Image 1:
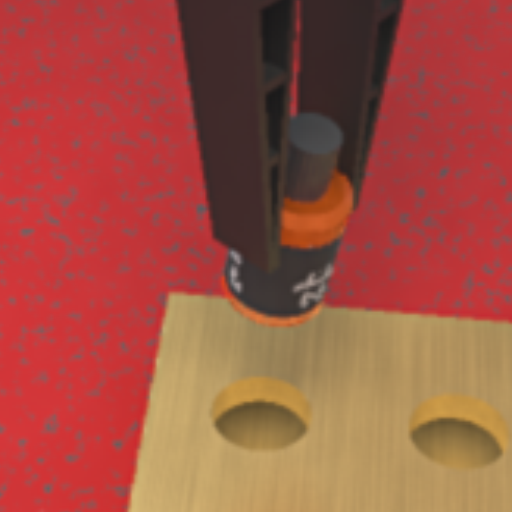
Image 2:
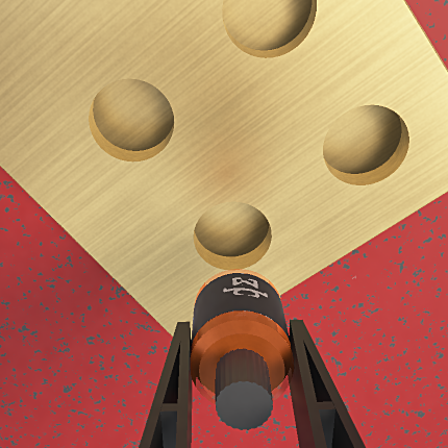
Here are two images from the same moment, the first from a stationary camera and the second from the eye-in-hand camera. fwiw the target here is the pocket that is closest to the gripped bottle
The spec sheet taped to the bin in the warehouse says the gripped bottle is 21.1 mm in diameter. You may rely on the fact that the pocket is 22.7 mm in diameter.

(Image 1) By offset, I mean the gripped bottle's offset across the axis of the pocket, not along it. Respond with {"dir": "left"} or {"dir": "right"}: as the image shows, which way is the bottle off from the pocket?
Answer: {"dir": "right"}

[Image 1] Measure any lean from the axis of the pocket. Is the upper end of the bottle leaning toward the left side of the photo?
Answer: No

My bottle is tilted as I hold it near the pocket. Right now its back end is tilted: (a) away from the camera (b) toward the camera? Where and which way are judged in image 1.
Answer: b

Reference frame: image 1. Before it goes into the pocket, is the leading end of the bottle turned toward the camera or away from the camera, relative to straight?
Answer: away

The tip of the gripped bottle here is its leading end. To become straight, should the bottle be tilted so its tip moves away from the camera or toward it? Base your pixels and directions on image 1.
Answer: It should be tilted so its tip moves toward the camera.
